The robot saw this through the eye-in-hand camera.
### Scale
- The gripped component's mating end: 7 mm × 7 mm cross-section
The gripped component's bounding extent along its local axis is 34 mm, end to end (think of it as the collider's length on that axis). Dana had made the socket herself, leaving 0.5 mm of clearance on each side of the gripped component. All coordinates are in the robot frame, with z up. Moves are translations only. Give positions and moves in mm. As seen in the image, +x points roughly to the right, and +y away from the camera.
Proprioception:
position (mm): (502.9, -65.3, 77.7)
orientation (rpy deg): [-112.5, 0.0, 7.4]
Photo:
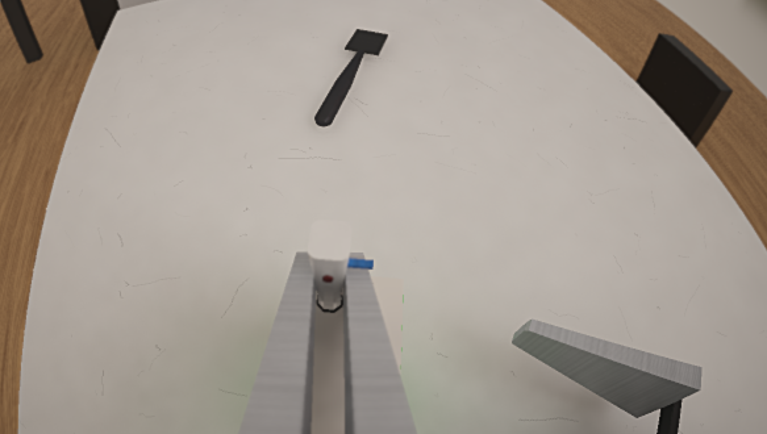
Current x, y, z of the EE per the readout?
(502.9, -65.3, 77.7)
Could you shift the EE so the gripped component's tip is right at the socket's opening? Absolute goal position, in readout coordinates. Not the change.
(502.9, -64.8, 76.2)
